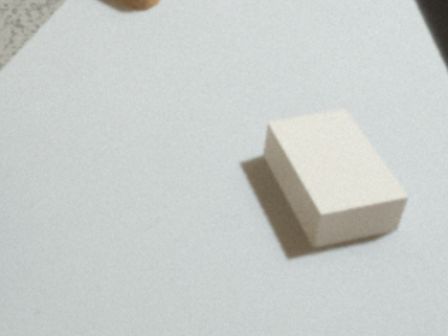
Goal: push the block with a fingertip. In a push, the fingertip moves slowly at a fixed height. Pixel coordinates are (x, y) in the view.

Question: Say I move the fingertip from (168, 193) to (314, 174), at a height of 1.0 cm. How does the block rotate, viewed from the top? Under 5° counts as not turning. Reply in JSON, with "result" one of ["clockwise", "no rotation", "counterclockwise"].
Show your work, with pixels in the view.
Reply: In the view, it goes mostly right.
The center of mass is at (330, 174).
The push's line passes through the center of mass.
Pushing right, through the center of mass, slides it with almost no turn.
Answer: {"result": "no rotation"}
